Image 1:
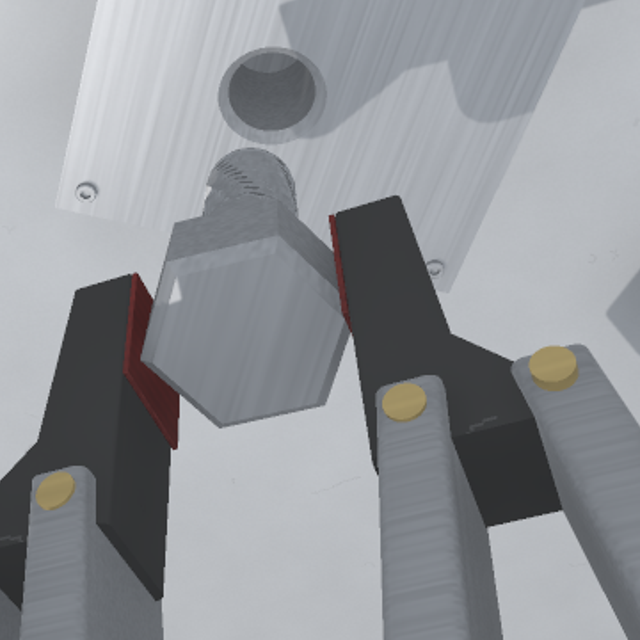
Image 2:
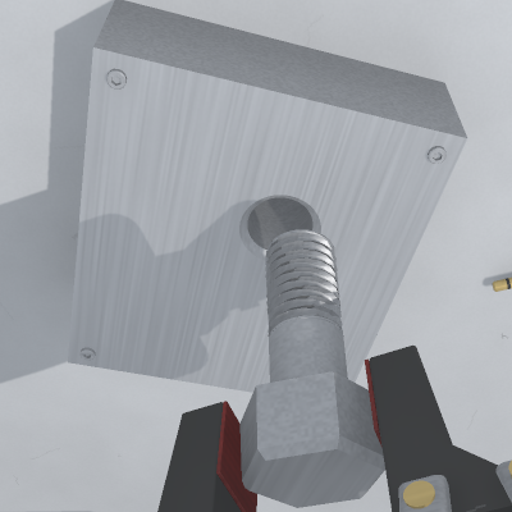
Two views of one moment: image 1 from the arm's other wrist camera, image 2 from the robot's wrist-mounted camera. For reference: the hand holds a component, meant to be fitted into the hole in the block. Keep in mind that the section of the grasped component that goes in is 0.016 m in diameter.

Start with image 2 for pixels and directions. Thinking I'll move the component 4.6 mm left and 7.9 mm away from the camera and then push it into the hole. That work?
Not yet. Swing the component's tail end 11° toward the camera, pivoting on its tip. Then make that move, and push it straight in.
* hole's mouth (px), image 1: (272, 97)
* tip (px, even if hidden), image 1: (250, 188)
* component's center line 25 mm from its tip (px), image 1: (249, 243)
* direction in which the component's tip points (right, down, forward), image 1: [0.02, -0.34, 0.94]
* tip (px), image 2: (300, 252)
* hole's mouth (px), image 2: (280, 230)
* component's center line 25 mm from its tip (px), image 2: (306, 341)
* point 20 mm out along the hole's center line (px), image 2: (281, 279)
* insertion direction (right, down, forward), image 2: [-0.02, -0.68, 0.74]
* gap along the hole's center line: 20.3 mm
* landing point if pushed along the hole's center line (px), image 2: (297, 203)
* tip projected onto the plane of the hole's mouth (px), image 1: (249, 133)
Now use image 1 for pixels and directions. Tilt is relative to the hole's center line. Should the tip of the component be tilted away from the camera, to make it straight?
No
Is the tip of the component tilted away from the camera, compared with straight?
Yes
